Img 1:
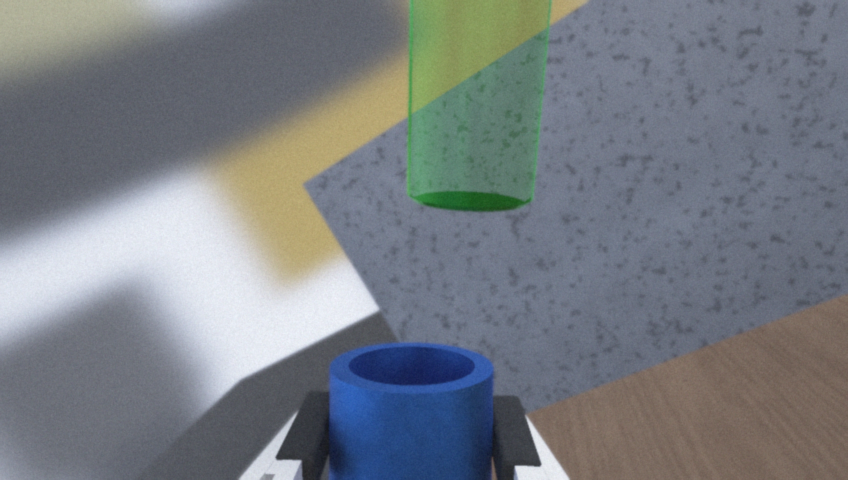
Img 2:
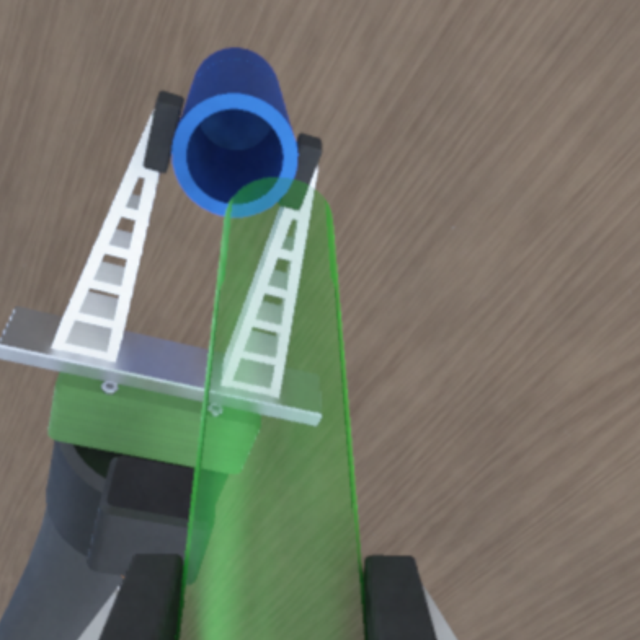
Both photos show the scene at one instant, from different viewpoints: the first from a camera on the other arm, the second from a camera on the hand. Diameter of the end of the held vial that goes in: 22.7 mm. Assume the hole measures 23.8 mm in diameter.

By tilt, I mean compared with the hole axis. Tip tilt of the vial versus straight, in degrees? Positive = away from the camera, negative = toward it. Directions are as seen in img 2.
-14°
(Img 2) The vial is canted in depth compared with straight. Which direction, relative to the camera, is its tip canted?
Toward the camera
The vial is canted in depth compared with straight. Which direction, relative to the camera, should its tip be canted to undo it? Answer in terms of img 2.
Away from the camera
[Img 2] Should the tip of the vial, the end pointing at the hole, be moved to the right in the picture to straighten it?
No
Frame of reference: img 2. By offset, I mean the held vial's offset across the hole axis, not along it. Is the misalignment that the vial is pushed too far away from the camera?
Yes
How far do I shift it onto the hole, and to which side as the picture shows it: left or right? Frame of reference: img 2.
9 mm to the left
